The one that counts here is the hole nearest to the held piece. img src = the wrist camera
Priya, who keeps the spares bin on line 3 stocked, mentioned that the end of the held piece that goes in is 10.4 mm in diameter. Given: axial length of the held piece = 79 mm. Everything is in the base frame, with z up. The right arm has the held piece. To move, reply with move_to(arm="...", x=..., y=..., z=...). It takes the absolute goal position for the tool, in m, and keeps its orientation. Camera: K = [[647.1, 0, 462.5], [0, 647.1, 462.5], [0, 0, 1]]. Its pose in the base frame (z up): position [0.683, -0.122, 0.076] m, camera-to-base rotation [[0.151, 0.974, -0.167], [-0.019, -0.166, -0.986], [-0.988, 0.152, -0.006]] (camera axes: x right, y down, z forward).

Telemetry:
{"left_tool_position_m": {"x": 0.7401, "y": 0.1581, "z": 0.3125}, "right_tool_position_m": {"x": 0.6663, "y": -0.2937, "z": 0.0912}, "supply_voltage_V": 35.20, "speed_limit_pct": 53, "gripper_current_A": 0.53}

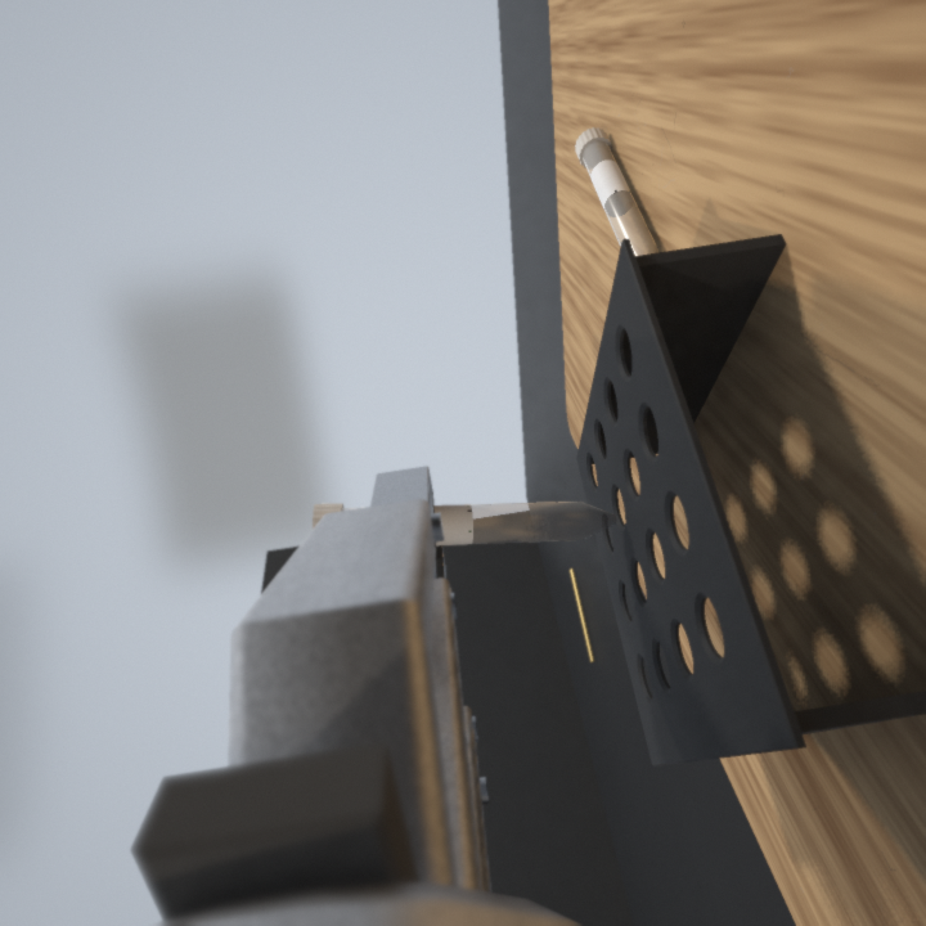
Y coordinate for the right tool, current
-0.2937
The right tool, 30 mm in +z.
move_to(arm="right", x=0.6663, y=-0.2937, z=0.1212)
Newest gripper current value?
0.53 A
